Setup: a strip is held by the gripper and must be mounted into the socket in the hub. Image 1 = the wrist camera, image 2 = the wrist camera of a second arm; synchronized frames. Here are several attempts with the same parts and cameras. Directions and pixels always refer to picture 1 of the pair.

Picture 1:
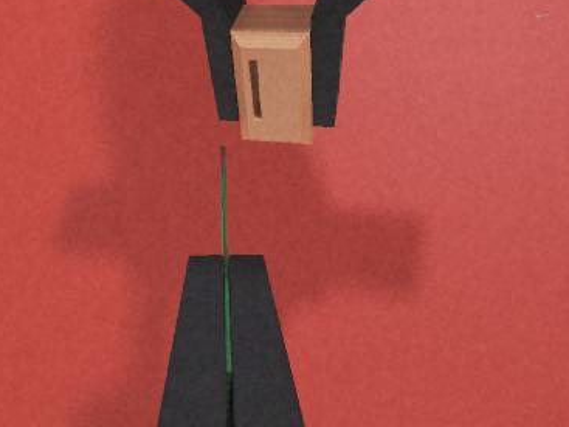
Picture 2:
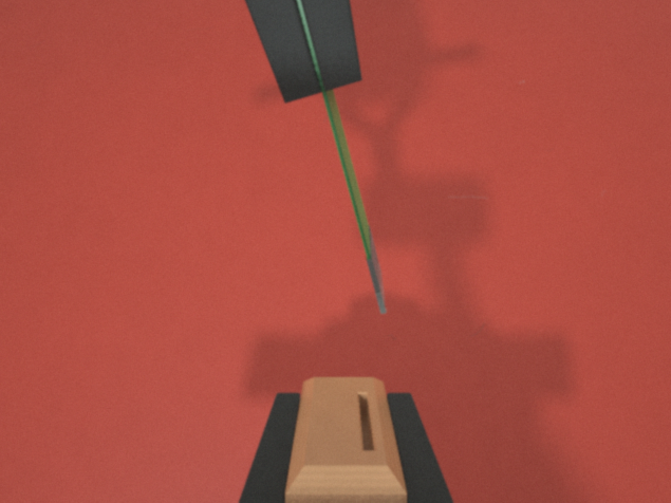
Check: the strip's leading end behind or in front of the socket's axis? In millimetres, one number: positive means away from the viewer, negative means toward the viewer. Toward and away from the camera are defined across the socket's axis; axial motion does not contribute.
8
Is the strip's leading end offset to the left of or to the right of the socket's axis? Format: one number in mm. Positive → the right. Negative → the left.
0
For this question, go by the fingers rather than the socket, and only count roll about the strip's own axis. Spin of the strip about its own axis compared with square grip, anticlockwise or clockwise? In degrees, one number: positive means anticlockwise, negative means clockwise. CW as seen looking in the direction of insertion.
0
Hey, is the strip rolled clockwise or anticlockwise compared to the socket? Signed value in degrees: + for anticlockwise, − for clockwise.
-4
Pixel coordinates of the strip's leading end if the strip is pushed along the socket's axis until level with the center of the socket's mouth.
(244, 117)
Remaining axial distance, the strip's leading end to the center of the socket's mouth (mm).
20 mm

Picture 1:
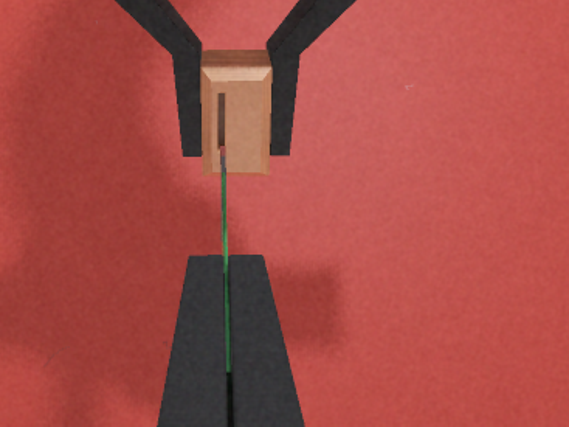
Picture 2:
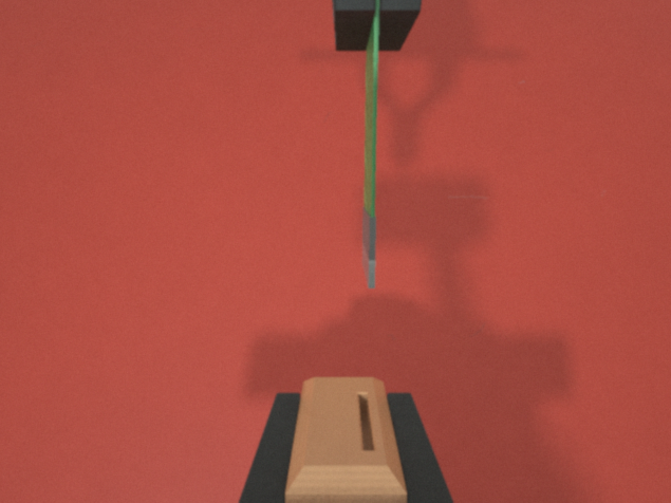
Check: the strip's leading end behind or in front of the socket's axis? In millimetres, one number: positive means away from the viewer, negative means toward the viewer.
0
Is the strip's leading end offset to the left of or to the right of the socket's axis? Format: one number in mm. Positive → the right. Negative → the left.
0
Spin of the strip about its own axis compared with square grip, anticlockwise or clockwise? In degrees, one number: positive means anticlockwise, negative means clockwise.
0
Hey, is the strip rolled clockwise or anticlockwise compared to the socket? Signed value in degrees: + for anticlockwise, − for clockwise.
0
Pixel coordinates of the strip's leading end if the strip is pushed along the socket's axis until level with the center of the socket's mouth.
(221, 123)
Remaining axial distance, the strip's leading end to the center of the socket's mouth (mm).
25 mm

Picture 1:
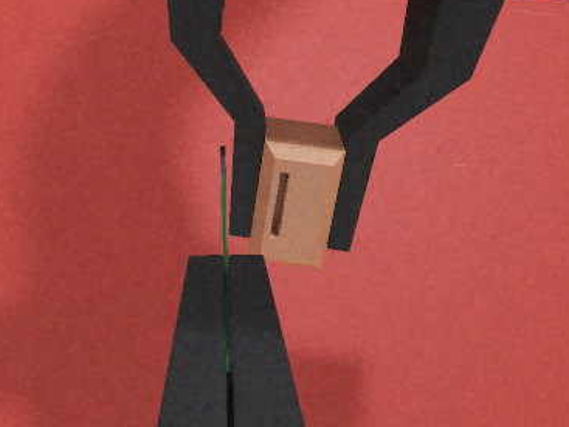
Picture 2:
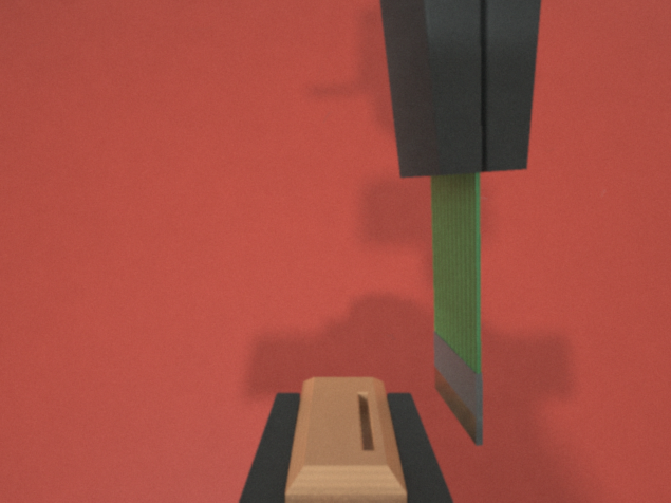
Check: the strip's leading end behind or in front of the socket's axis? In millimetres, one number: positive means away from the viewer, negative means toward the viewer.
-10
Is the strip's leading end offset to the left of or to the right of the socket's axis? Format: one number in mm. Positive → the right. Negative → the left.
-11
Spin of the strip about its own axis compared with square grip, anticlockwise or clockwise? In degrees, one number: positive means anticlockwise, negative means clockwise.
0
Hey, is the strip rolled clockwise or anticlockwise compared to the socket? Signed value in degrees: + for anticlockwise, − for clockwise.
7
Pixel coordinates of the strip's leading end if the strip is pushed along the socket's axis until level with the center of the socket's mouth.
(224, 163)
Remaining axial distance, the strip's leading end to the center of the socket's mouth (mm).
7 mm

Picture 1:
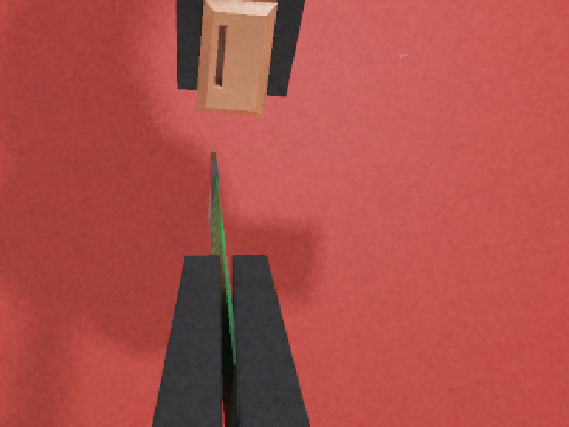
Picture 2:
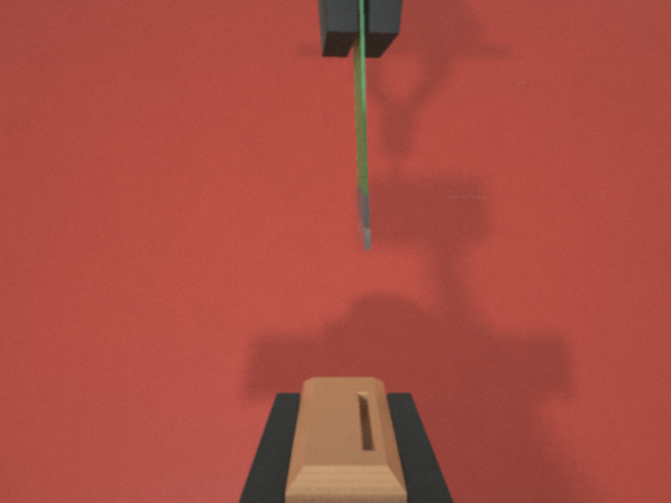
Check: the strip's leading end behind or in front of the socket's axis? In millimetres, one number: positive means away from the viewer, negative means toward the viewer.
17
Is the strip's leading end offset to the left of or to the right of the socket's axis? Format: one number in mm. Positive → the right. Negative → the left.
-2
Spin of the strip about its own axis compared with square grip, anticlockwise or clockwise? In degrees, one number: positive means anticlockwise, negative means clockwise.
-3
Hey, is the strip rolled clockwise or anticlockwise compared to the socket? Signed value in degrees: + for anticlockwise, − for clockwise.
2
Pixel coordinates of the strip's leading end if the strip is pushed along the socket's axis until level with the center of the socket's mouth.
(213, 120)
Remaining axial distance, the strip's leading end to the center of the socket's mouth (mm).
28 mm

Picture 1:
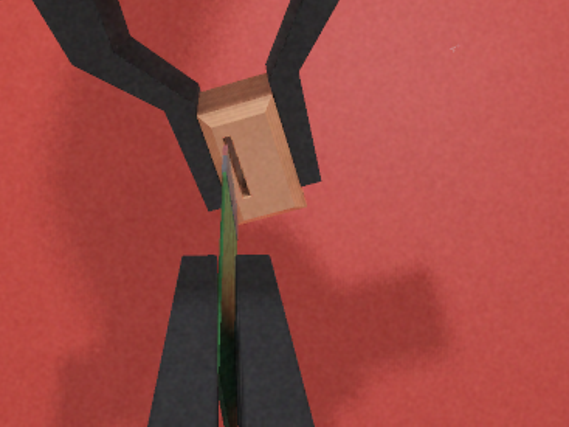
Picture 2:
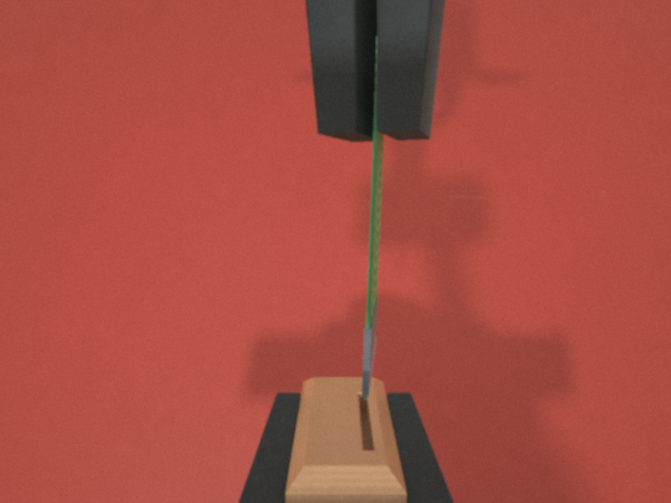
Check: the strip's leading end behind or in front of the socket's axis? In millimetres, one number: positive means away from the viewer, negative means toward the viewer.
-4
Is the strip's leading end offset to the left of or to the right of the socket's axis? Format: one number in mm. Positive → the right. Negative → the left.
-1
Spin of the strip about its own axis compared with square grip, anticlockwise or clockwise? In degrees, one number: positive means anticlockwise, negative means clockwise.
8
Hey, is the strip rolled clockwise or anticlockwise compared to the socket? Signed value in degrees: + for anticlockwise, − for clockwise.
-9
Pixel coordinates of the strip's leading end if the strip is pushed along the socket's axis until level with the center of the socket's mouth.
(229, 150)
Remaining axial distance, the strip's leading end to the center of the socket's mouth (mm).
11 mm
